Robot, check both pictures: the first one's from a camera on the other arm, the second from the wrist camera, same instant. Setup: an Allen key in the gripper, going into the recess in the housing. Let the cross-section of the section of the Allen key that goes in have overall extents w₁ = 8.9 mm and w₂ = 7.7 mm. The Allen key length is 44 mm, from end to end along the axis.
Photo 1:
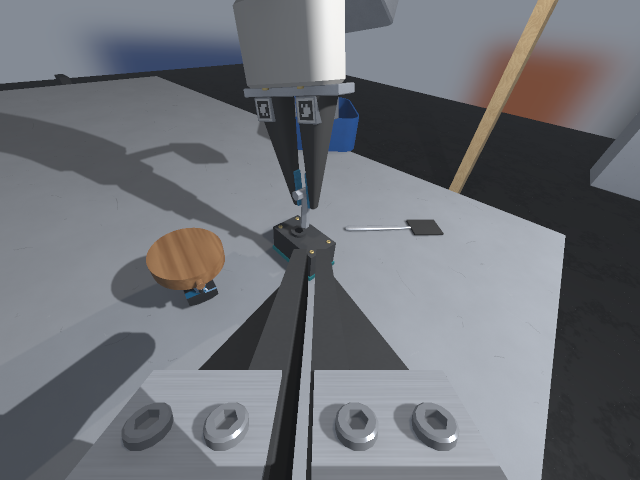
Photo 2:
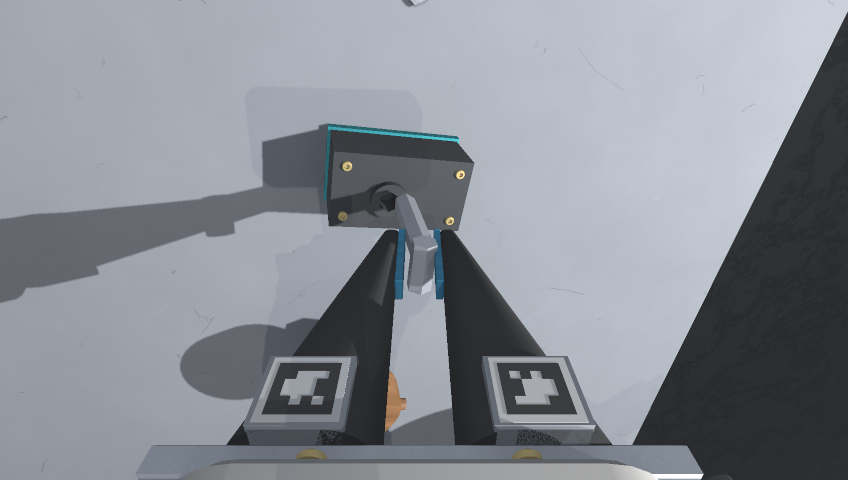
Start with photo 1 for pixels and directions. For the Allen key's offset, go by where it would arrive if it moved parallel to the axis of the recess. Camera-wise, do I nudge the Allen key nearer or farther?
farther
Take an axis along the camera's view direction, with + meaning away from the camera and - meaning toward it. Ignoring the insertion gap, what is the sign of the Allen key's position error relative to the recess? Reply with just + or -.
-
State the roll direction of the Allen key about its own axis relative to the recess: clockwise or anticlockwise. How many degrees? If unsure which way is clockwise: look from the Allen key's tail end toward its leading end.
2.6° anticlockwise
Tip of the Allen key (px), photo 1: (304, 226)
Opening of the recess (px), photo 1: (298, 230)
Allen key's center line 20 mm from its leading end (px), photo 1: (305, 209)
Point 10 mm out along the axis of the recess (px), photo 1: (299, 222)
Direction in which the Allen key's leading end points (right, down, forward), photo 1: [-0.08, 0.77, 0.64]
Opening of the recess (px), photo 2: (389, 202)
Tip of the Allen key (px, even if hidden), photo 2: (404, 202)
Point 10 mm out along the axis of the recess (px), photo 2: (393, 213)
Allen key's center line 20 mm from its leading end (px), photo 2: (413, 225)
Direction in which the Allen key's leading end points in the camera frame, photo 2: [-0.19, -0.50, 0.85]
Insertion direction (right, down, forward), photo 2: [-0.21, -0.53, 0.82]
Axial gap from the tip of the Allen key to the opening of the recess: 6.6 mm
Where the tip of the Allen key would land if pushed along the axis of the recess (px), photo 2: (401, 195)
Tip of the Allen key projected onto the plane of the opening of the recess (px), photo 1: (304, 231)
